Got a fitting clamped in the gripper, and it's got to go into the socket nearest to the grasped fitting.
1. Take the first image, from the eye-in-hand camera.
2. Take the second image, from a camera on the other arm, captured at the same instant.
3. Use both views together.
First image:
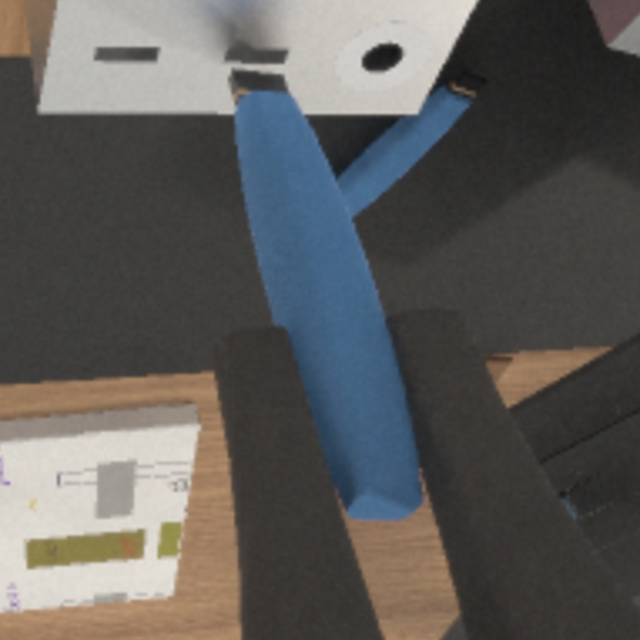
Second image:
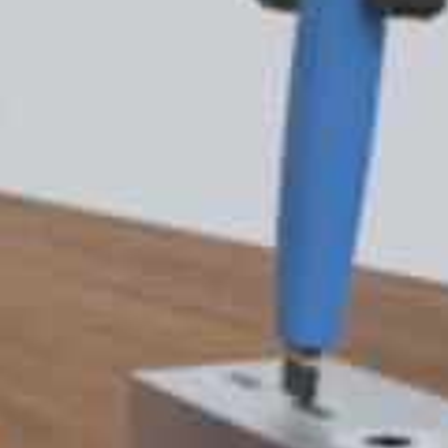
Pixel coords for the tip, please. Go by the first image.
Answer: (255, 75)
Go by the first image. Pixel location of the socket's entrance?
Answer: (256, 56)
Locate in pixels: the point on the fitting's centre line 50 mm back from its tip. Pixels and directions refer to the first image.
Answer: (368, 449)
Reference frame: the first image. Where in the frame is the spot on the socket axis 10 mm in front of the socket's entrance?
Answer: (272, 125)
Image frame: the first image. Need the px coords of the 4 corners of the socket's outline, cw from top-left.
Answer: (227, 48), (290, 49), (284, 63), (222, 62)
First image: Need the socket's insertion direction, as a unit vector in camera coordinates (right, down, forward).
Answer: [-0.08, -0.86, 0.50]
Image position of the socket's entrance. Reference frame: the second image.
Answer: (311, 409)
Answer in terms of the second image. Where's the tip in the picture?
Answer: (297, 396)
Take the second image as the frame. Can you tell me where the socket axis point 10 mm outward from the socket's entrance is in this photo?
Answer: (312, 308)
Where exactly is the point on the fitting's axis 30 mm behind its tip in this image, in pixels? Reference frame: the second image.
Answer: (333, 89)
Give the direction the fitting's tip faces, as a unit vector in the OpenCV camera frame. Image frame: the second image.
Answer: [-0.11, 0.99, 0.11]
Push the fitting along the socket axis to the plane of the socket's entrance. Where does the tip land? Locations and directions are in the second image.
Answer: (297, 410)
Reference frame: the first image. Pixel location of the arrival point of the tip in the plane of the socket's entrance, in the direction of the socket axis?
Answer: (253, 66)
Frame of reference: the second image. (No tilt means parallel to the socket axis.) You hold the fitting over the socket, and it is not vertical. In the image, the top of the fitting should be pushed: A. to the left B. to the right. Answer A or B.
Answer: A
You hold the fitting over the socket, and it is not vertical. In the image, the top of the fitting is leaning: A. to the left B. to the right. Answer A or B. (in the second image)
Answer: B
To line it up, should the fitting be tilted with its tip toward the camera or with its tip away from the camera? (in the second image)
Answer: Tilt it 3.1° with its tip away from the camera.
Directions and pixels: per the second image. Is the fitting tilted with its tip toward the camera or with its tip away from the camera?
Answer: It's tilted 3.1° with its tip toward the camera.
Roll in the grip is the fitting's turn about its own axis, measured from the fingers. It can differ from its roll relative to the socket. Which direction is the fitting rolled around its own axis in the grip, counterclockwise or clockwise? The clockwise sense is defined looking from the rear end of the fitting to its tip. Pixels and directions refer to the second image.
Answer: clockwise
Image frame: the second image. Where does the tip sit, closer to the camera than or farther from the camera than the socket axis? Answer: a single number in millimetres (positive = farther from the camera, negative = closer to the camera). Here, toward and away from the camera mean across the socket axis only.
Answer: -1
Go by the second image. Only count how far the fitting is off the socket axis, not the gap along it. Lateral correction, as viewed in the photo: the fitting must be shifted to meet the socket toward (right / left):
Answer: Right
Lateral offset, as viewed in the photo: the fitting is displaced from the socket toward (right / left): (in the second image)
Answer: Left
